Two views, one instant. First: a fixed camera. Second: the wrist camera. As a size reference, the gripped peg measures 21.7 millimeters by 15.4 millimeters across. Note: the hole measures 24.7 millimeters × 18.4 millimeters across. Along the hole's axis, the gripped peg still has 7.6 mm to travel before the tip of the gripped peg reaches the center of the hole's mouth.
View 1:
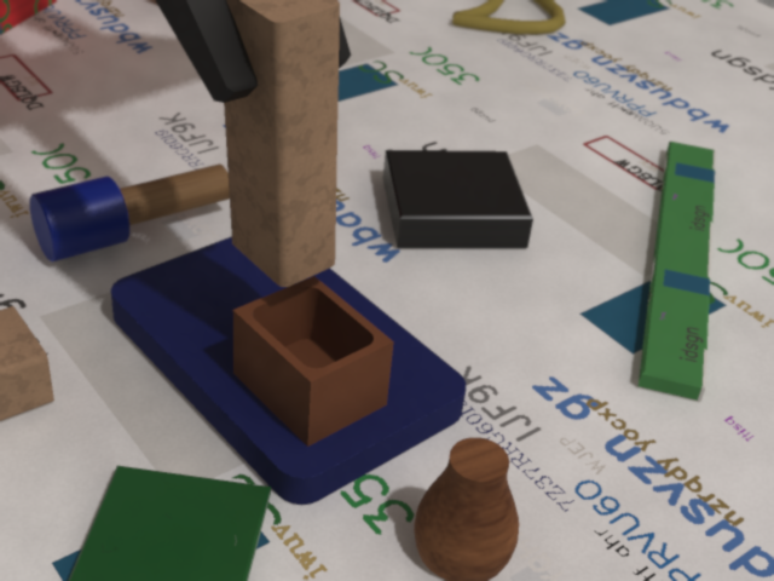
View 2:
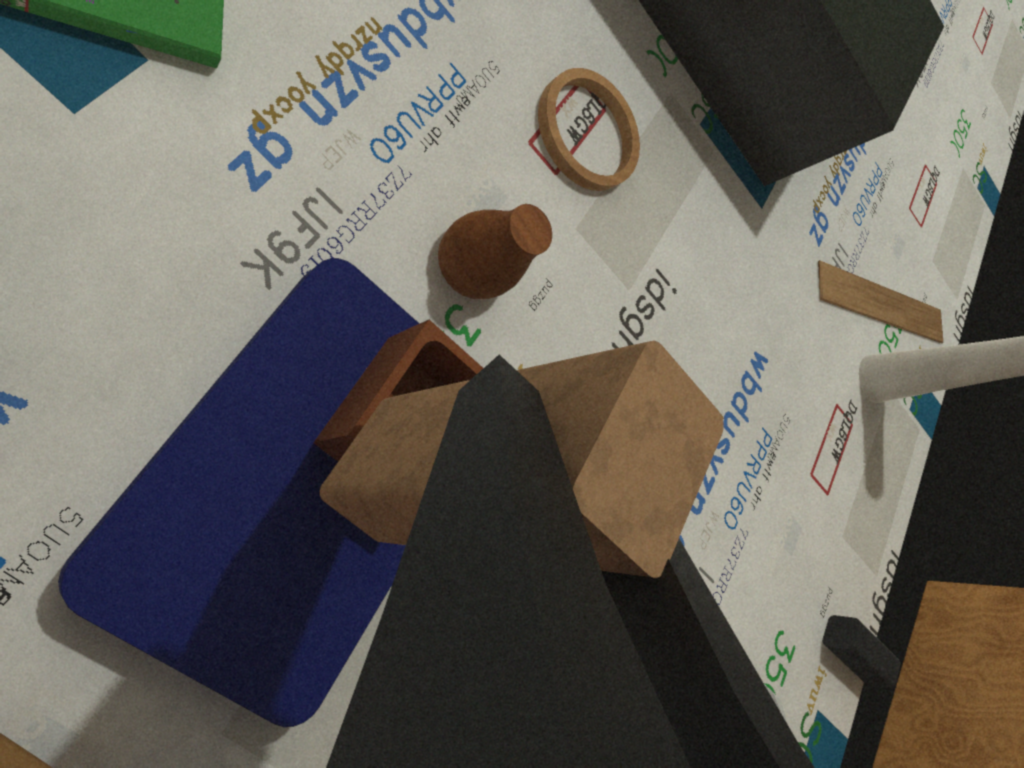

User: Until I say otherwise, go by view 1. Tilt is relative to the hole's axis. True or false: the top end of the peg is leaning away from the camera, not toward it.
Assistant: False

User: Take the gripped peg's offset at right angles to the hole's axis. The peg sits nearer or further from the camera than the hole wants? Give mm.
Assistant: Further, 16.7 mm.

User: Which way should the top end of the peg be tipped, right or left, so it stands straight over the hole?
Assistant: It should be tipped right.

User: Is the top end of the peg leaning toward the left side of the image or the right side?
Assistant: Left side

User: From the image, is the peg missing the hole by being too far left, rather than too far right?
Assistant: Yes

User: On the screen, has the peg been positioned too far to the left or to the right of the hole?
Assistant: It has been positioned too far to the left.

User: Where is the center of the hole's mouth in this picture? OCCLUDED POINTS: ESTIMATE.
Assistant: [312, 325]

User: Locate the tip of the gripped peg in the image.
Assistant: [283, 252]

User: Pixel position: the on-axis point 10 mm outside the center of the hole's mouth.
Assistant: [314, 290]

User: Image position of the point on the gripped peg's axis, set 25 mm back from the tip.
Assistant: [281, 159]

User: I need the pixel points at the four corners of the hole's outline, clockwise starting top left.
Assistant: [246, 311], [312, 283], [380, 340], [312, 372]

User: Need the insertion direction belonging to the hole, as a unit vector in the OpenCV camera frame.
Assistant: [-0.08, 0.79, 0.61]

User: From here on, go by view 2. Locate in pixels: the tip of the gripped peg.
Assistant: [385, 468]

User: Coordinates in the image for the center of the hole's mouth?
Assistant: [434, 410]

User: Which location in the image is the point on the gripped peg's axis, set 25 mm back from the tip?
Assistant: [462, 465]

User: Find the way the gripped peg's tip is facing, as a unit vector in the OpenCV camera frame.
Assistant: [-0.60, 0.12, 0.79]

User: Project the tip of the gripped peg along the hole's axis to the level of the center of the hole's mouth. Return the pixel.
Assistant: [367, 470]

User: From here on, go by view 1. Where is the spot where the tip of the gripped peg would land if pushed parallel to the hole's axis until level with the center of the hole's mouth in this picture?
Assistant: [282, 278]

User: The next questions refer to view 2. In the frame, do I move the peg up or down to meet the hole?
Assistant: up

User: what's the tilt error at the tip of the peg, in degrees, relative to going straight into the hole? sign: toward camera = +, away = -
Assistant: +2°
